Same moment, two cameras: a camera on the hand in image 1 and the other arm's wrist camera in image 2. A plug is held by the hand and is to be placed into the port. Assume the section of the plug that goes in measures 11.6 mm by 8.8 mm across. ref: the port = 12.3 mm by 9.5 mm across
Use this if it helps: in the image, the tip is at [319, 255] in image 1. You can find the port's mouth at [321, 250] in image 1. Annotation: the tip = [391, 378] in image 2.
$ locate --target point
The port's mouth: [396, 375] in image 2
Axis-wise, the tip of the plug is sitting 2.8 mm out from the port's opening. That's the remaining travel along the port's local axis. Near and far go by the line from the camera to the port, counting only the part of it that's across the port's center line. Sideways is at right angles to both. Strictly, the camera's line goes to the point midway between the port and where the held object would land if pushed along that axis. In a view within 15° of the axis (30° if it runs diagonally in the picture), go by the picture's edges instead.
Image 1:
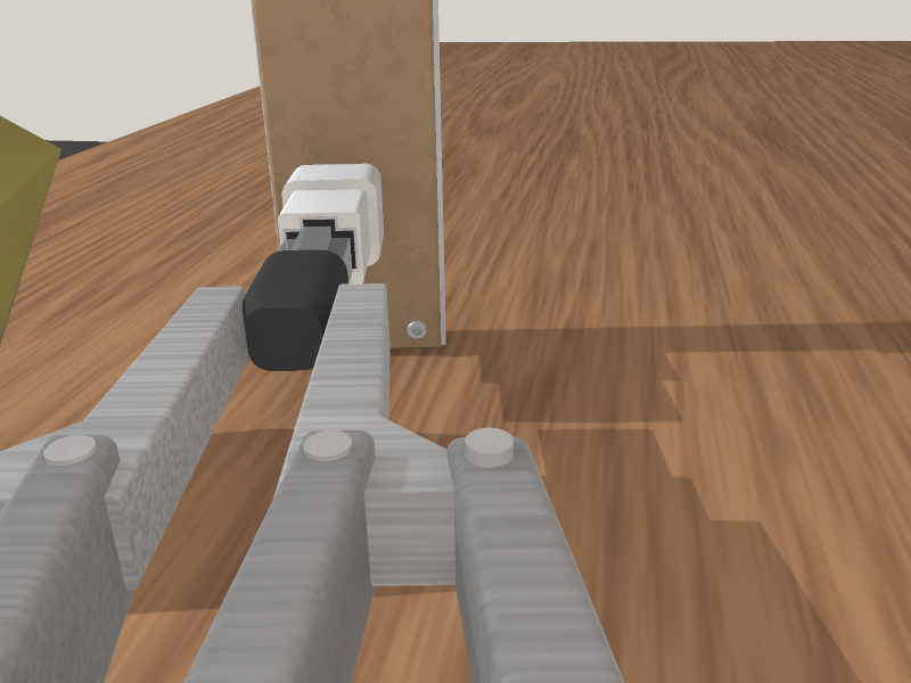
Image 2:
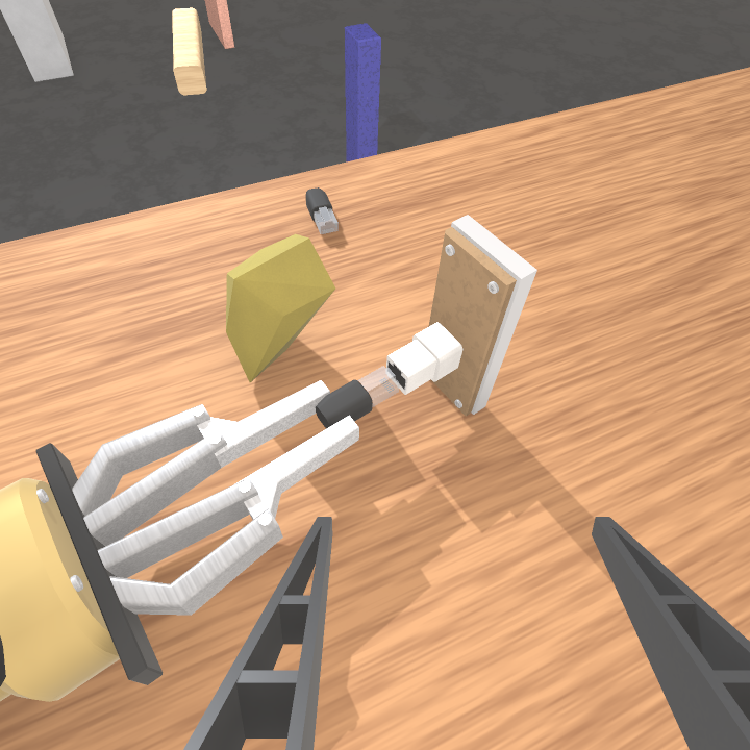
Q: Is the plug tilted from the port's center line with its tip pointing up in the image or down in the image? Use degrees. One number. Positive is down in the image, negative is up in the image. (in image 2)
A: +0.2
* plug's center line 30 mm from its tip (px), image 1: [291, 323]
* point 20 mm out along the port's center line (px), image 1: [305, 290]
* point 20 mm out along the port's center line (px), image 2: [359, 397]
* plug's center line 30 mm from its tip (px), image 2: [334, 412]
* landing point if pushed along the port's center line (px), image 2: [396, 375]
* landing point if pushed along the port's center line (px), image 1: [321, 250]
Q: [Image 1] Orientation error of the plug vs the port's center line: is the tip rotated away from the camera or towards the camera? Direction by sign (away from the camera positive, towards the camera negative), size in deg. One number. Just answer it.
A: -0.3
